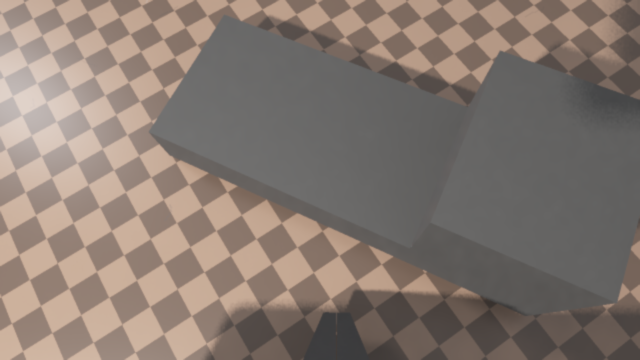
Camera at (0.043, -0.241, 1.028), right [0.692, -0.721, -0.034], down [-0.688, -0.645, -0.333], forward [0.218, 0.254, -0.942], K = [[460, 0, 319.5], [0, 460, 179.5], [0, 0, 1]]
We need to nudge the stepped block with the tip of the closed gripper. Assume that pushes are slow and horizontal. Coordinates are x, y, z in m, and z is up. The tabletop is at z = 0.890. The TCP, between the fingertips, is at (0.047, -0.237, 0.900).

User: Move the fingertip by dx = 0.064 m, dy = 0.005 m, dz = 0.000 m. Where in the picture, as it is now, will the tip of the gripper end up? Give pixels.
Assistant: (471, 146)

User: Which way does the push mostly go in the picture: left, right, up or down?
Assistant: up

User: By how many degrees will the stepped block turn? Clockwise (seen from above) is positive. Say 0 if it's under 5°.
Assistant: -31
